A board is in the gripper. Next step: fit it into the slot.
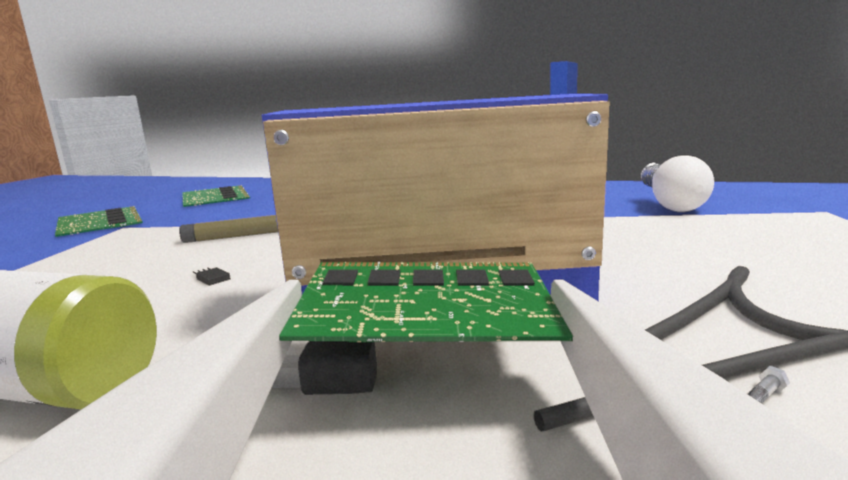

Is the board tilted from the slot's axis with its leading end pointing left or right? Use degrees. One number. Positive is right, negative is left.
2
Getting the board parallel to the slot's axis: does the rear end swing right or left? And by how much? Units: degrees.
2 degrees right
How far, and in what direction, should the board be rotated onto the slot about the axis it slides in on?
3 degrees counterclockwise
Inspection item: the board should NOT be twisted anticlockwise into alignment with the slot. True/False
False
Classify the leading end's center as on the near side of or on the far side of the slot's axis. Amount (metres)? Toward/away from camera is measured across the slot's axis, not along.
0.0004 m to the near side
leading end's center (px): (426, 264)
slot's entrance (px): (423, 257)
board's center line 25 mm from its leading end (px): (426, 292)
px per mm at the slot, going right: 2.7
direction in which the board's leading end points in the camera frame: [0.00, -0.30, 0.95]
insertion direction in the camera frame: [-0.04, -0.29, 0.96]
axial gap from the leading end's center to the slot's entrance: 0.0094 m
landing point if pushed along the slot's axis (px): (425, 256)
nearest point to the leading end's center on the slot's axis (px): (424, 265)
